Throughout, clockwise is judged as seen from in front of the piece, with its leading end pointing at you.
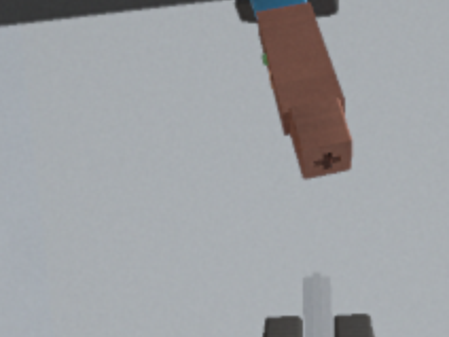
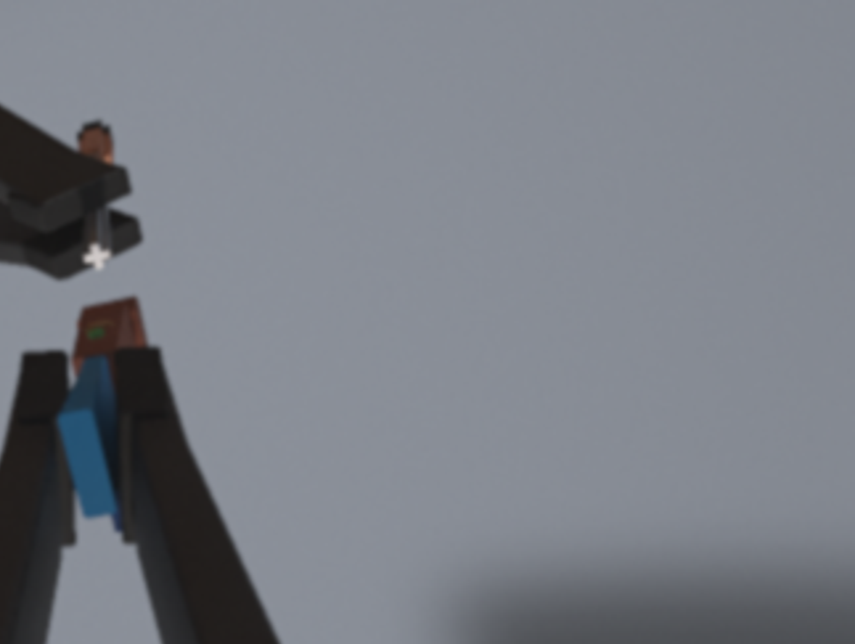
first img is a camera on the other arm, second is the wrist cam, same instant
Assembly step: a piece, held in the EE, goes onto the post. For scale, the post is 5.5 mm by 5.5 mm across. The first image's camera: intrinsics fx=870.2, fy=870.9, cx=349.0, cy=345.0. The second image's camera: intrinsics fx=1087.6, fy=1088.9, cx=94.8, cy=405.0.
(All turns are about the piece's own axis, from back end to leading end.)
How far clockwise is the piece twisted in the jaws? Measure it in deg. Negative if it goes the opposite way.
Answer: 11
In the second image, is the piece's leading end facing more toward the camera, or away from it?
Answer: Away
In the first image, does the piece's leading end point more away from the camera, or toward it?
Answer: Toward
